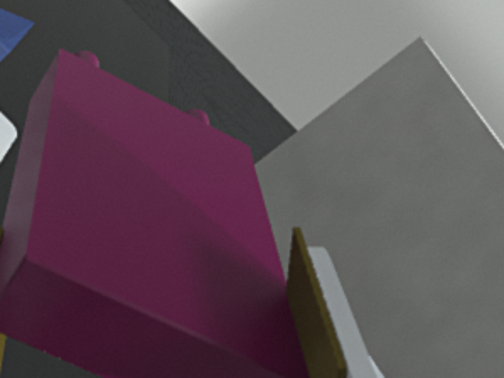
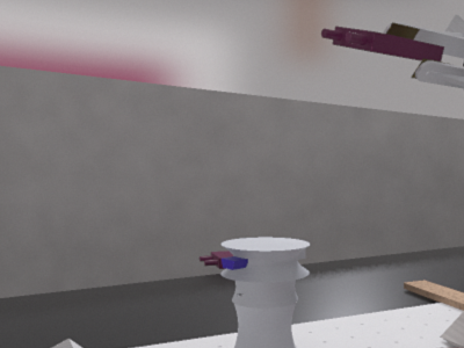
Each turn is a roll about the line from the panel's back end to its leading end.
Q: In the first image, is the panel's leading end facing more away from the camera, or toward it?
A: Away

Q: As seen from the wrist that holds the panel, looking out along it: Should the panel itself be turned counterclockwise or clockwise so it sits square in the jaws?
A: Counterclockwise

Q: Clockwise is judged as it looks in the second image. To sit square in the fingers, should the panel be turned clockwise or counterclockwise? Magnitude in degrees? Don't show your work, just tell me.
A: Clockwise, 29.3°

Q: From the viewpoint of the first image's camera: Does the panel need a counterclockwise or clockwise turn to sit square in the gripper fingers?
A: Counterclockwise

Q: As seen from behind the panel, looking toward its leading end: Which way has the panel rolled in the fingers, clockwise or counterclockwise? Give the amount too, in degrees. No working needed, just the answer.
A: Clockwise, 29.3°
